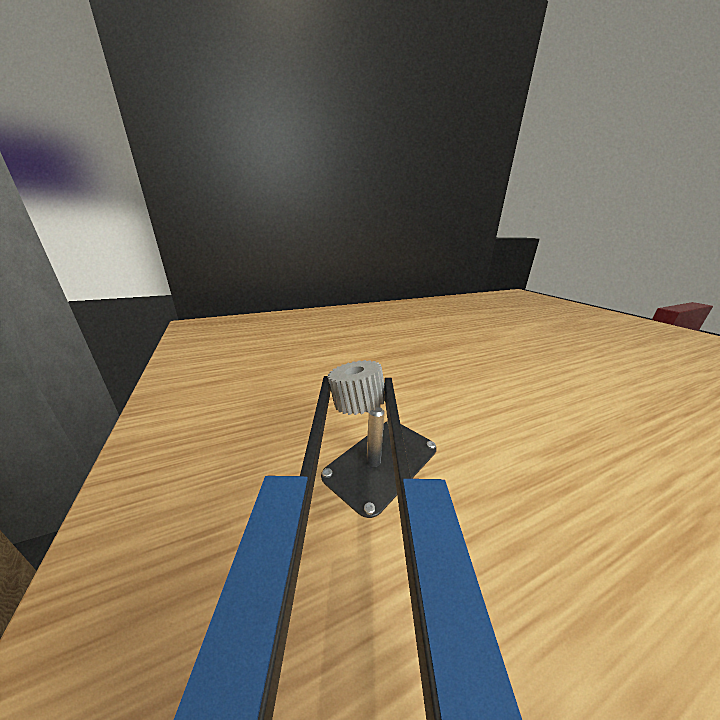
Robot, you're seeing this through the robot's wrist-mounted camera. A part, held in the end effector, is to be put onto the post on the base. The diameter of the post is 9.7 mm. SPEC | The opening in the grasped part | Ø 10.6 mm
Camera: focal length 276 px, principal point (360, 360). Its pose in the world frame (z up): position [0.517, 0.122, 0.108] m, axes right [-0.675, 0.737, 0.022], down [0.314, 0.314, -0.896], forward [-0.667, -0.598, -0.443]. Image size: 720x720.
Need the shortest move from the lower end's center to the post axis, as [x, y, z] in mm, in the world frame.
[-12.9, 1.8, 0.0]
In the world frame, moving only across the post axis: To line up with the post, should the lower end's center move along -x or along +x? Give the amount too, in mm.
-x, 12.9 mm
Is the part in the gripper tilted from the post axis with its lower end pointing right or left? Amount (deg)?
right, 12°
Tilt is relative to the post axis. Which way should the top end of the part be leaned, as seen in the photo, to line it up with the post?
Right
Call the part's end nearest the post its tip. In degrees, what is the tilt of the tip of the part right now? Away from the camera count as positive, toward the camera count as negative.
-6°
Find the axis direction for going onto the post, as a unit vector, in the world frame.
[0.00, 0.00, -1.00]
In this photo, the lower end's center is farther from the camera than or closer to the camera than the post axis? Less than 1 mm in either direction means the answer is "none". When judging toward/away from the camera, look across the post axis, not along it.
closer
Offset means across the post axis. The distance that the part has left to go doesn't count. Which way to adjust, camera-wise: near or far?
Far.
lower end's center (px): (360, 400)
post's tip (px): (376, 409)
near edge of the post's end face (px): (376, 412)
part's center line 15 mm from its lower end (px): (355, 376)
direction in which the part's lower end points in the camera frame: [0.18, 0.93, 0.33]
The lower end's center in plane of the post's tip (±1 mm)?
no
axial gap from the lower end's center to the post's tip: 11.7 mm
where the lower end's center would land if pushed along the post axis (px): (360, 417)
